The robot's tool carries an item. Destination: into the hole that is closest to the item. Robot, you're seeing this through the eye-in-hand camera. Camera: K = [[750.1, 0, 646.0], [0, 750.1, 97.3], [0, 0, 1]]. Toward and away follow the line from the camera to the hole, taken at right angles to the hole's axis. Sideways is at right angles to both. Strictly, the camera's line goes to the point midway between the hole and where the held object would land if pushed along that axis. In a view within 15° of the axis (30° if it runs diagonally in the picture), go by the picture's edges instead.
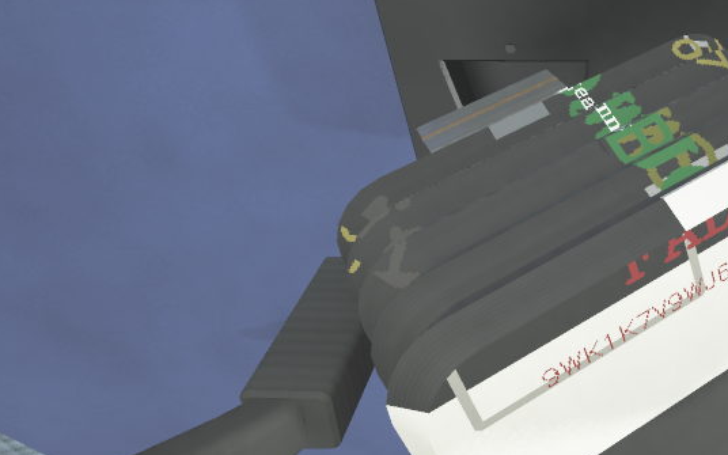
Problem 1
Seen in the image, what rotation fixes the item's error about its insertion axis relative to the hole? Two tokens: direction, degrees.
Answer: clockwise 9.9
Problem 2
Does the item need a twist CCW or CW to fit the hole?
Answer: It needs a 9.9° twist CW.
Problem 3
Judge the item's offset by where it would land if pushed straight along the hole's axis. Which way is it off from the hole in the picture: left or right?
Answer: Left
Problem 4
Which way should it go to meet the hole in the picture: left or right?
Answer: Right
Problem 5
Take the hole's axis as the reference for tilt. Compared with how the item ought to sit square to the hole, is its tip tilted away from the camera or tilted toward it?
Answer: Away from the camera
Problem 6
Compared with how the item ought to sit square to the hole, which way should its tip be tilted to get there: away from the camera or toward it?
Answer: Toward it
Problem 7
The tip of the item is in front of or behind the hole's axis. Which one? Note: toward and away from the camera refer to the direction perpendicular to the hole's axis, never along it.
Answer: in front
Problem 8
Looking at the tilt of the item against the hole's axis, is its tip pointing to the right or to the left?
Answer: left
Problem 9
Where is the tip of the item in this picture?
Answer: x=496, y=134
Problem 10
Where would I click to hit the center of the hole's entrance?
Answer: x=520, y=105
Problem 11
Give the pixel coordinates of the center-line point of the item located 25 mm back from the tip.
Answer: x=546, y=194
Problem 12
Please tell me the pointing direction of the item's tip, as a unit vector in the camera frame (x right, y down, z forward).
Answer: [-0.48, -0.35, 0.80]
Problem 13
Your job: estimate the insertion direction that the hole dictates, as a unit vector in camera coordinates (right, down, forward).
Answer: [0.09, -0.54, 0.83]
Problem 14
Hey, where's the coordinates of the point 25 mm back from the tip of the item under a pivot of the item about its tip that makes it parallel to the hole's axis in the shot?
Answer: x=455, y=225
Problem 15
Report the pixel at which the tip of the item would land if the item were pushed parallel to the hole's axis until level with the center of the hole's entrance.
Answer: x=516, y=88
